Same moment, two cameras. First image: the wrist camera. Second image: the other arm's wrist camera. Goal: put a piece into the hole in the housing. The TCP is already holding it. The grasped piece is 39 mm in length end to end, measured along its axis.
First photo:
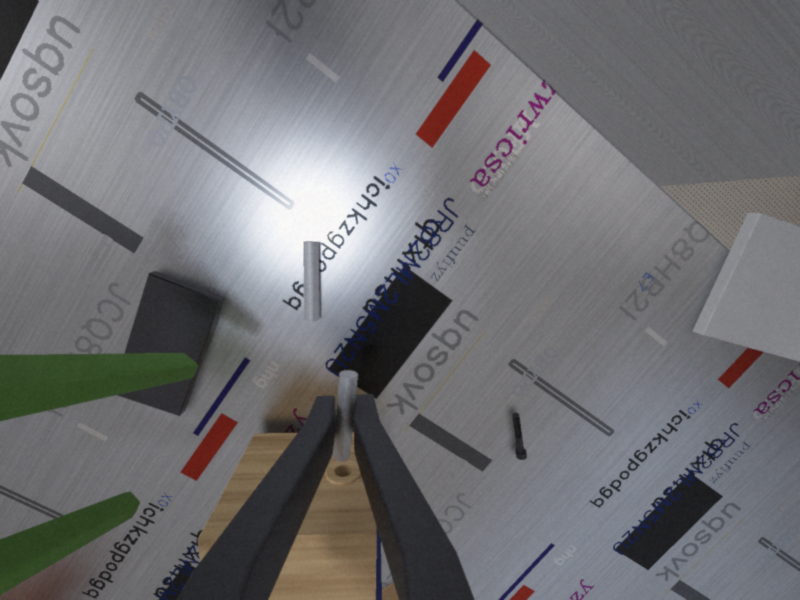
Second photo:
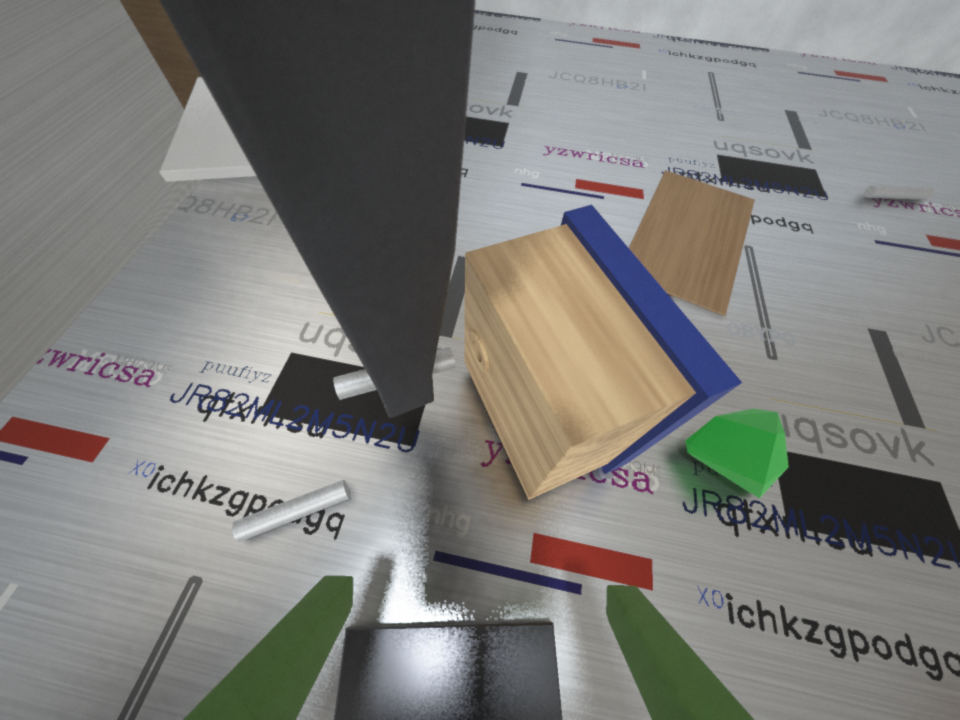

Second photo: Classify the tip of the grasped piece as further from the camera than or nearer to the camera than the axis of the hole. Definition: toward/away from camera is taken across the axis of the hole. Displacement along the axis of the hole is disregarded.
nearer
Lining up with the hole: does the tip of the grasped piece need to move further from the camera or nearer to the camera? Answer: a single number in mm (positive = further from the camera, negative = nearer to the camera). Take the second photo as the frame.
2.7
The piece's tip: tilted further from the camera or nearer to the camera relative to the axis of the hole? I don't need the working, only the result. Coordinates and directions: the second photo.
nearer
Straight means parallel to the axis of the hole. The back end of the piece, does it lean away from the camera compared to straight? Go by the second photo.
Yes
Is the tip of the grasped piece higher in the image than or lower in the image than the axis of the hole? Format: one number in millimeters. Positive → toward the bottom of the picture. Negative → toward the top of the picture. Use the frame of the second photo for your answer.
-0.8
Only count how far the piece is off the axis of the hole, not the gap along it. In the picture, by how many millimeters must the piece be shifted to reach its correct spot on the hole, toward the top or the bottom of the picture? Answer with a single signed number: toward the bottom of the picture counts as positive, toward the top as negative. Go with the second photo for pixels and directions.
+0.8 mm
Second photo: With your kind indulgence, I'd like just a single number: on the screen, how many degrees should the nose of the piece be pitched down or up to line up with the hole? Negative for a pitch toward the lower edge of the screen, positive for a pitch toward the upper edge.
+4°
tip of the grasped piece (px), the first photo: x=341, y=456
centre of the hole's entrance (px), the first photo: x=343, y=470
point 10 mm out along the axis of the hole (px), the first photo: x=343, y=450
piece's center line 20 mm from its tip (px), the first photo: x=345, y=414
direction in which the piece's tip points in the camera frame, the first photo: [-0.11, 0.97, 0.22]
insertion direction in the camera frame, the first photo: [-0.03, 0.97, 0.23]
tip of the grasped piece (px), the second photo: x=452, y=357
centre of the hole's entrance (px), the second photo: x=476, y=351
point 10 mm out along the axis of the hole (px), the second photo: x=450, y=360
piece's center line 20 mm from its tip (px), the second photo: x=394, y=373
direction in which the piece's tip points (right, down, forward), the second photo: [0.95, -0.26, 0.19]
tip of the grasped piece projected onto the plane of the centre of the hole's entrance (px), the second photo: x=477, y=348
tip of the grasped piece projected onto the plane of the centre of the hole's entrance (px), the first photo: x=341, y=474
